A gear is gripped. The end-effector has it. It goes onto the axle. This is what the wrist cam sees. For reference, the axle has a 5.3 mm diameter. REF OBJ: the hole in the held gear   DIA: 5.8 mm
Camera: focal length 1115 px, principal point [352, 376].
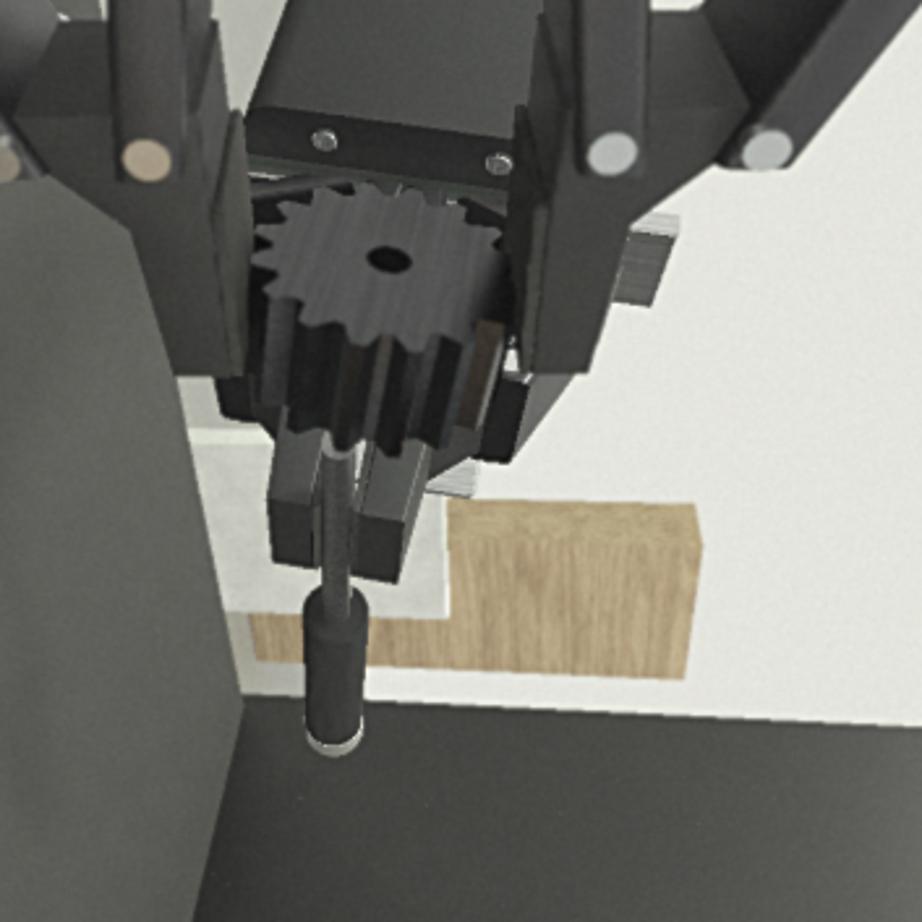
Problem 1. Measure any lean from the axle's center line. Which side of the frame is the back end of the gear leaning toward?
Right
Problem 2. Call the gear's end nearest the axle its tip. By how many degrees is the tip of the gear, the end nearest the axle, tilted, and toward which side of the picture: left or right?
6° to the left
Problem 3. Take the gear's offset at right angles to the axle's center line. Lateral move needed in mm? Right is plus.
-4.0 mm
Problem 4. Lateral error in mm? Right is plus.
4.0 mm
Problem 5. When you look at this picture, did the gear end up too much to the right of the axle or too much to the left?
right
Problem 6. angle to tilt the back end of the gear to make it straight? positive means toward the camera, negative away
+11°
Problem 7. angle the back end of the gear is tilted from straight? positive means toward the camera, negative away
-11°
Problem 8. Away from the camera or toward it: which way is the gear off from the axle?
toward
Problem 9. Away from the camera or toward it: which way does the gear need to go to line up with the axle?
away
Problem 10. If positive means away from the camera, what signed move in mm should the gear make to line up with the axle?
+1.0 mm
